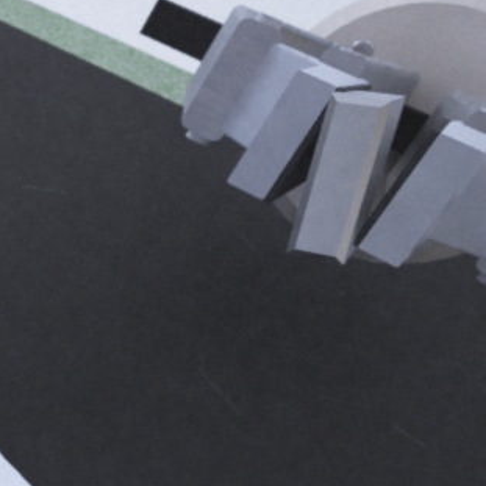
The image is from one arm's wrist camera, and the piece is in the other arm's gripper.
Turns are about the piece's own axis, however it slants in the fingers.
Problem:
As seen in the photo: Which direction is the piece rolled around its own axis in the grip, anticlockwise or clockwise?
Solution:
anticlockwise
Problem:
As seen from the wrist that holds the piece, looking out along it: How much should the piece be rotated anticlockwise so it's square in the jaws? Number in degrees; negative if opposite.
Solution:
17
